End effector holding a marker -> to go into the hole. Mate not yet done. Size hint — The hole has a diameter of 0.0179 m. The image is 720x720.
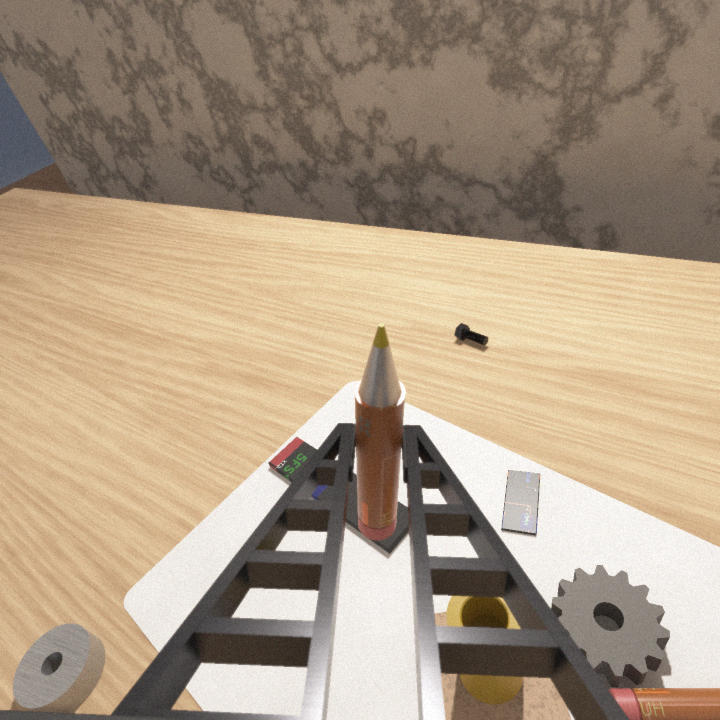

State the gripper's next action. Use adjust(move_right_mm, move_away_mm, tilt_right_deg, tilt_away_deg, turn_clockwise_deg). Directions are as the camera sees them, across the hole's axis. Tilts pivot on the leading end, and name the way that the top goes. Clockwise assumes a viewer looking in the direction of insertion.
adjust(31.9, -29.0, -11, 2, 0)
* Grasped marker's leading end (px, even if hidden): [377, 524]
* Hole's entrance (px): [484, 617]
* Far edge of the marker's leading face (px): [374, 509]
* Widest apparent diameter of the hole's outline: 49 px
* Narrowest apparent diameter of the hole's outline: 45 px
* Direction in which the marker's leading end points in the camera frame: [0.01, 0.73, 0.68]
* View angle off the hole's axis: 21°
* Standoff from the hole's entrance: 35.3 mm
